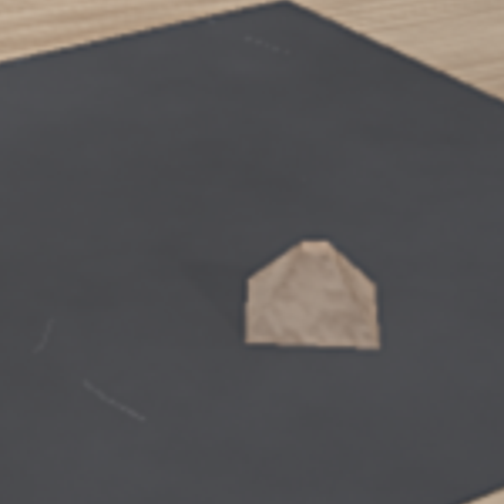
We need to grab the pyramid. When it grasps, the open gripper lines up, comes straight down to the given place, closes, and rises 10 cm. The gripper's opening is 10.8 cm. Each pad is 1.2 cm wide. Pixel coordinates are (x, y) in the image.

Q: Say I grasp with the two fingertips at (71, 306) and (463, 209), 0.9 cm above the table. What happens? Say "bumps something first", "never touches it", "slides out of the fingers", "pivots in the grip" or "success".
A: slides out of the fingers
